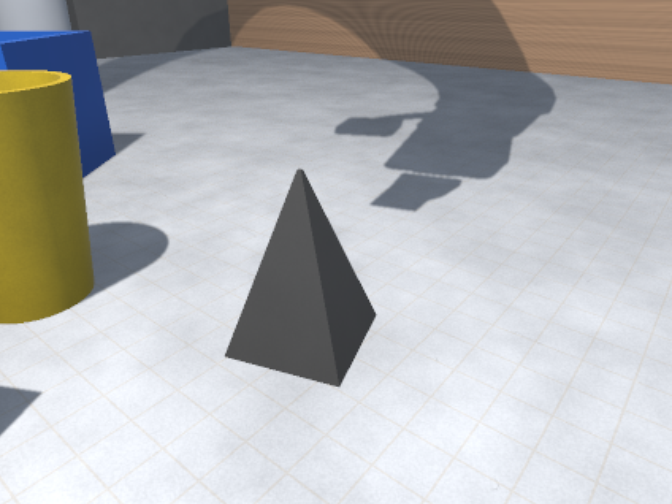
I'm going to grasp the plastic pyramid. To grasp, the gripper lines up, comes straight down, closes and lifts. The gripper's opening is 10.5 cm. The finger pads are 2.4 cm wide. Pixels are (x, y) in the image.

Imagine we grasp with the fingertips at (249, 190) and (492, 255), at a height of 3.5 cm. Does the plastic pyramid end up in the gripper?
No
